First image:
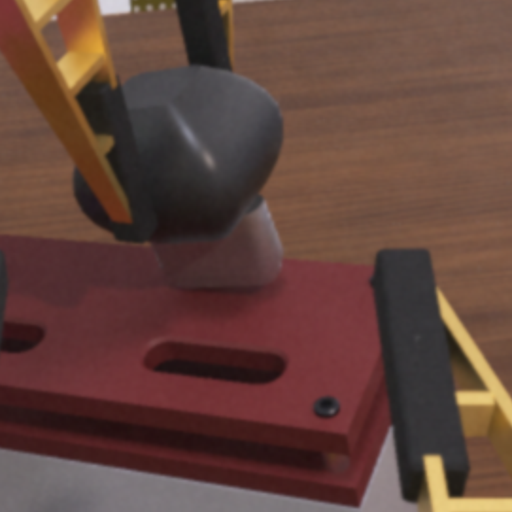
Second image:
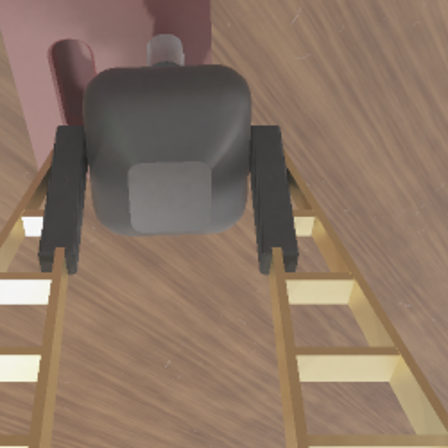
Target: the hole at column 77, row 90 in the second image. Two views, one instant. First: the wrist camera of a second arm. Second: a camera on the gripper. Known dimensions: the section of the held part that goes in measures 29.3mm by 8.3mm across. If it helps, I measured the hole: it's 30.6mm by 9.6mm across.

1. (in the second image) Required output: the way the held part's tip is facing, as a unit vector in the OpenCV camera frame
[-0.02, -0.59, 0.81]
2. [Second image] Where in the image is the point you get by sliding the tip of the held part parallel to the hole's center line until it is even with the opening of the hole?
[165, 72]
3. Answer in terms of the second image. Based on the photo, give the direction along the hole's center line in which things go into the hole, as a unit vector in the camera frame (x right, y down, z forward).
[0.00, -0.72, 0.69]
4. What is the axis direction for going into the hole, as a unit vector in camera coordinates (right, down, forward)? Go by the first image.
[0.20, 0.76, 0.62]
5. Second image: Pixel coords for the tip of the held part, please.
[165, 79]
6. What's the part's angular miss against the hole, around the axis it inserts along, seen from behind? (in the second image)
2 degrees clockwise
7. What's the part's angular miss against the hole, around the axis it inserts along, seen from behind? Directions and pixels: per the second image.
2 degrees clockwise
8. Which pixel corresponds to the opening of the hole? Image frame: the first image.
[212, 359]
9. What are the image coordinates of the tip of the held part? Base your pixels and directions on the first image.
[228, 277]
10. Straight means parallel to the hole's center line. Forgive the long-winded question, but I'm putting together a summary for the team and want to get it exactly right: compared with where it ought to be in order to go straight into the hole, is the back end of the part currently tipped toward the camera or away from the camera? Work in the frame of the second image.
Toward
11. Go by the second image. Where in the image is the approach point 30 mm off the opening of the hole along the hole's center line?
[66, 178]
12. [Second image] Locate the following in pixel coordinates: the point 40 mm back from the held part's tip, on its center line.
[169, 178]
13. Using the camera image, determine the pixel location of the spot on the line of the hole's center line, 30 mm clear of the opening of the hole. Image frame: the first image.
[182, 241]
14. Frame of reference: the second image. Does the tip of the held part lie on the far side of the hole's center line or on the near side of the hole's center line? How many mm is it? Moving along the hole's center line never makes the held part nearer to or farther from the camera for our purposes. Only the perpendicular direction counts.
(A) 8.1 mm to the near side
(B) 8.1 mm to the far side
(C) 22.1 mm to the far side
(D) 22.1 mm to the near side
A
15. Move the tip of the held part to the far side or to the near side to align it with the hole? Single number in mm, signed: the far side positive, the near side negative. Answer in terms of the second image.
8.1
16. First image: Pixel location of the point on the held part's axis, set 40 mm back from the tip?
[162, 115]
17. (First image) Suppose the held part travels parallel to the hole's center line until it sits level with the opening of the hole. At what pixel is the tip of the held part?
[230, 287]
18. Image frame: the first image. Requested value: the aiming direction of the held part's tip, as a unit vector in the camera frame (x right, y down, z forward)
[0.34, 0.79, 0.51]
